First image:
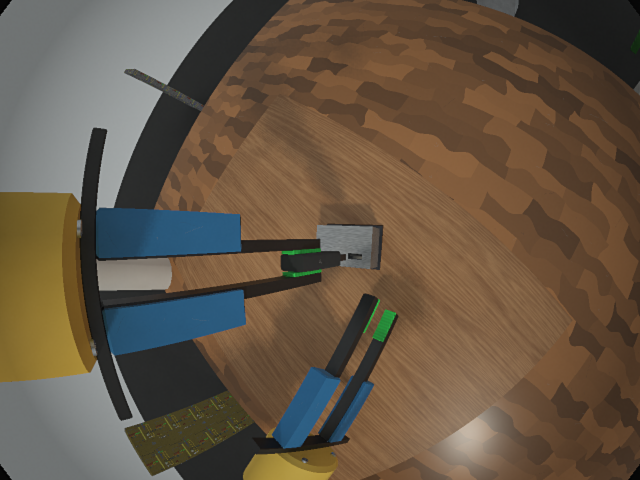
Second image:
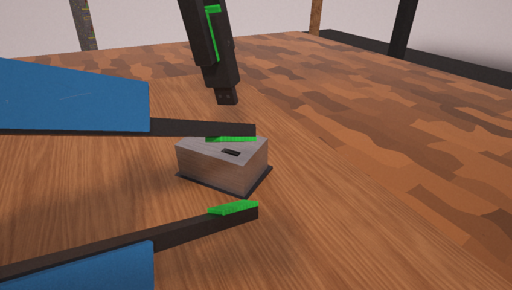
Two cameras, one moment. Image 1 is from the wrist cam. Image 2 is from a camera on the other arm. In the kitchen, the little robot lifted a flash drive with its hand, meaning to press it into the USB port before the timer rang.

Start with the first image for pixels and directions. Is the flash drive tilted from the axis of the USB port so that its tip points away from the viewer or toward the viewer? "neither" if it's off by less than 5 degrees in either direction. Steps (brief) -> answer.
Tip at x=338, y=257
30 mm back along its center line: x=312, y=260
If it were straight, that would be at x=319, y=258
The difference has a component of 7.4 px away from the viewer
At about 1.43 px/mm, that's 7.4 / 1.43 = 5.2 mm
Its rear end leans asin(5.2 / 30) = 10° that way, so its tip points toward the viewer
So: Toward
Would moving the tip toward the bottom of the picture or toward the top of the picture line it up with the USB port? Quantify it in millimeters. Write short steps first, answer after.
Tip at x=338, y=257, USB port at x=354, y=256
Gap along the axis ≈ 33.8 mm
Pushed straight in, it lands at x=354, y=255
Its miss has a component of 1.0 px toward the top of the picture
Scale that way ≈ 1.18 px/mm
Offset = 1.0 / 1.18 = 0.8 mm
So: 0.8 mm down
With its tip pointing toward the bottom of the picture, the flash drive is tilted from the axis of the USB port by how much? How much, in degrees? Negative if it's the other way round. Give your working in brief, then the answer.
Tip at x=338, y=257
30 mm back along its center line: x=312, y=260
If it were straight, that would be at x=319, y=258
The difference has a component of 1.1 px toward the bottom of the picture
At about 1.63 px/mm, that's 1.1 / 1.63 = 0.7 mm
Its rear end leans asin(0.7 / 30) = 1° that way, so its tip points toward the top of the picture
So: -1
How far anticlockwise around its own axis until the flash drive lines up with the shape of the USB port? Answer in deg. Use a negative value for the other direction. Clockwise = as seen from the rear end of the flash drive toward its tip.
-4
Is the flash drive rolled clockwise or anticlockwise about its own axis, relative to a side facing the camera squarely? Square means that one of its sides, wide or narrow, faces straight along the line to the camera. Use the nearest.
Clockwise
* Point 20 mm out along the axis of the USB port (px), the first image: x=346, y=257
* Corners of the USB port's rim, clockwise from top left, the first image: x=348, y=252, x=362, y=254, x=361, y=260, x=347, y=258
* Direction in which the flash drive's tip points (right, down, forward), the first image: [0.61, -0.01, 0.80]
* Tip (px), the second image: x=228, y=103
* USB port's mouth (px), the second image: x=230, y=152
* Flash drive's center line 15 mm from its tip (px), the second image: x=222, y=79
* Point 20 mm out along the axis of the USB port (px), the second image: x=229, y=125
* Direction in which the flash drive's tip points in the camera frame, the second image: [0.18, 0.83, 0.52]
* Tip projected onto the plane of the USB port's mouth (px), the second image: x=231, y=151
